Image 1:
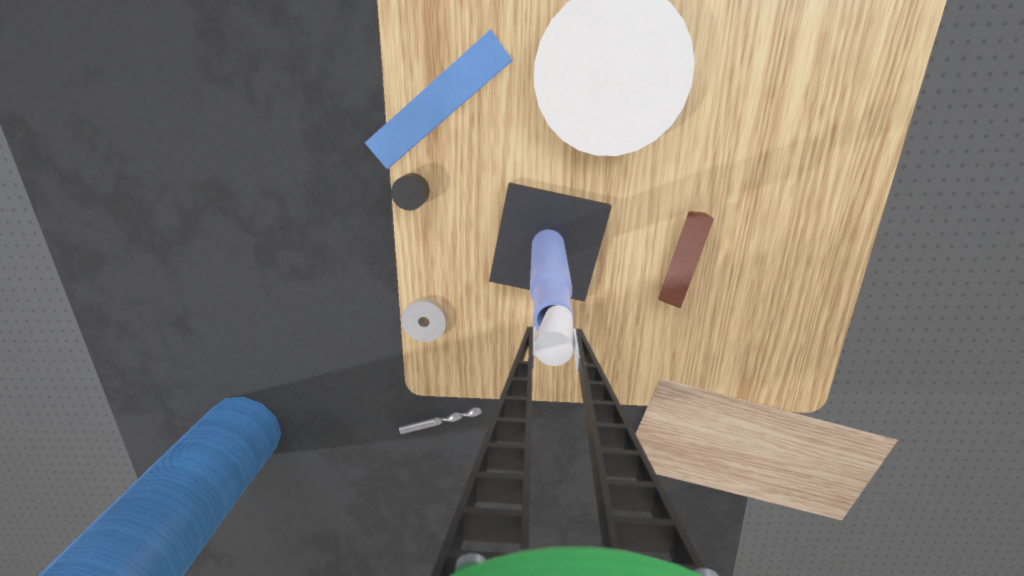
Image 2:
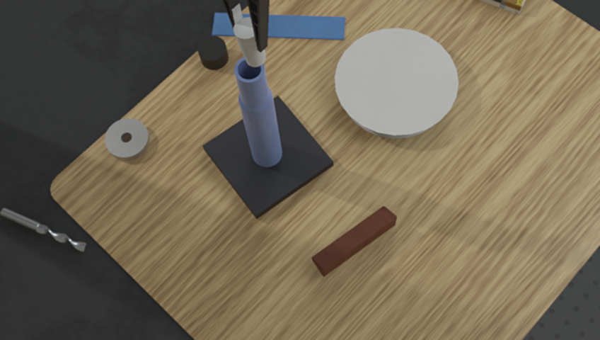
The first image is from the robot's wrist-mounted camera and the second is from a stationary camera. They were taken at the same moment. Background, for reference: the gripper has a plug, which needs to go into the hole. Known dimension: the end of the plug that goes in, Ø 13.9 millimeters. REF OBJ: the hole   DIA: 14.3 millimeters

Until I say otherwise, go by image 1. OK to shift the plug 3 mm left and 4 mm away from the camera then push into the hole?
No. Swing the plug's back end 6° right, pivoting on its tip. Then make that move, and guide it straight in.
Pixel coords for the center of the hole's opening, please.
(552, 319)
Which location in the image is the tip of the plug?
(558, 317)
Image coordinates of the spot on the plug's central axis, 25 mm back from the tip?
(554, 344)
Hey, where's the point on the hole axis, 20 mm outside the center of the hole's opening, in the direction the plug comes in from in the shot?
(554, 339)
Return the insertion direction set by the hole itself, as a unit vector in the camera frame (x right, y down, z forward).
[0.05, -0.36, 0.93]
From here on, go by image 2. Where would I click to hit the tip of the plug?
(256, 58)
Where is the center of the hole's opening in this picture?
(249, 69)
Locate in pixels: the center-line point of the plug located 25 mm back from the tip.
(247, 31)
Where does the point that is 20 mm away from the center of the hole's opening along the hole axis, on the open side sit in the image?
(245, 50)
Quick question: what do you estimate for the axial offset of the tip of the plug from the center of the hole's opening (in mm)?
8 mm
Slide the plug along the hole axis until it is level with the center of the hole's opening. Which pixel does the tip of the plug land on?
(257, 66)
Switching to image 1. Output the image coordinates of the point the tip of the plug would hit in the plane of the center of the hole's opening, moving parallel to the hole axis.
(557, 310)
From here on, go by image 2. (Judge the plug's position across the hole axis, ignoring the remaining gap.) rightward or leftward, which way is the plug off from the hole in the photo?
rightward
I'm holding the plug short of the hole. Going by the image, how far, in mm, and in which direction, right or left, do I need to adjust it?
5 mm, left
